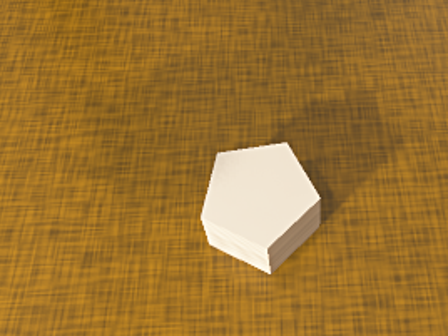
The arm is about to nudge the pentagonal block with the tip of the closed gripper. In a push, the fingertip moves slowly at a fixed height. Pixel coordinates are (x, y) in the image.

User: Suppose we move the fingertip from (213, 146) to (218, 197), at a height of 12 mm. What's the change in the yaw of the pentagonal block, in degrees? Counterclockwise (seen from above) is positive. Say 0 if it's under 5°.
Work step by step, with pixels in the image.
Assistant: In the image, it goes mostly down.
The center of mass is at (260, 205).
The push's line passes left of the center of mass.
Pushing down, left of the center of mass, turns it counterclockwise.
Answer: 28
